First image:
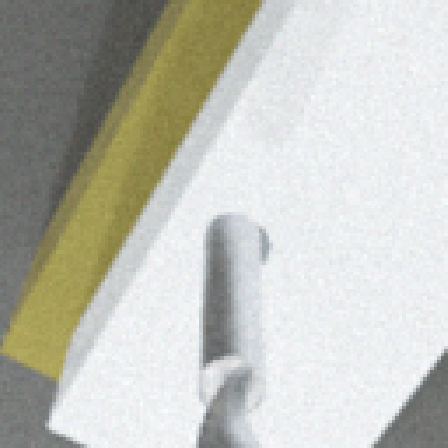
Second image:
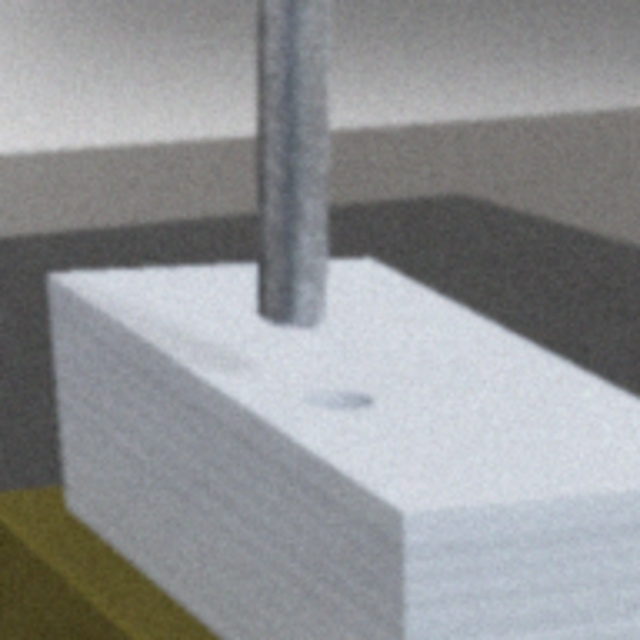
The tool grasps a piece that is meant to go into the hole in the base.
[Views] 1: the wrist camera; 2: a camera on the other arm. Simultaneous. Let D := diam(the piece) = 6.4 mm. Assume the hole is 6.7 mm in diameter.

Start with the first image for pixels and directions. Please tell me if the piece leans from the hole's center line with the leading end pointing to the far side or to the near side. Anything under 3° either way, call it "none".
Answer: none
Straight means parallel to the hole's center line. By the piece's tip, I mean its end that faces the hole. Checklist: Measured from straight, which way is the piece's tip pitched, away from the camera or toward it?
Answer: The tip is pitched 1.9° toward the camera.
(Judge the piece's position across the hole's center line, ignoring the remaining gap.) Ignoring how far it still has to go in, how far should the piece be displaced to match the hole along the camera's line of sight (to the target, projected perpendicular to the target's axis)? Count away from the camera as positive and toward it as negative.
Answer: +4.1 mm
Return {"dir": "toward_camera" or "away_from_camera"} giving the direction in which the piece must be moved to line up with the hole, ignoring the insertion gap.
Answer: {"dir": "away_from_camera"}
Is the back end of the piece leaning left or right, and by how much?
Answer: Right, 1.7°
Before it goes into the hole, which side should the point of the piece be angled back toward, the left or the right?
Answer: It should be angled back toward the right.
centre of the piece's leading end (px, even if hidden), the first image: (231, 236)
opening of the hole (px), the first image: (244, 247)
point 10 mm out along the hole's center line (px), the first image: (242, 284)
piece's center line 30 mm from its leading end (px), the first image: (232, 377)
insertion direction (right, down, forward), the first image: [0.00, -0.56, 0.83]
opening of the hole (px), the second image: (338, 400)
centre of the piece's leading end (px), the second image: (291, 322)
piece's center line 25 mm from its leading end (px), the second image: (294, 31)
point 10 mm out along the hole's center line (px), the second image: (335, 290)
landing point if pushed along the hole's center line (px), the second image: (294, 394)
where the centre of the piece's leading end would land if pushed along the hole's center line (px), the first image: (233, 212)
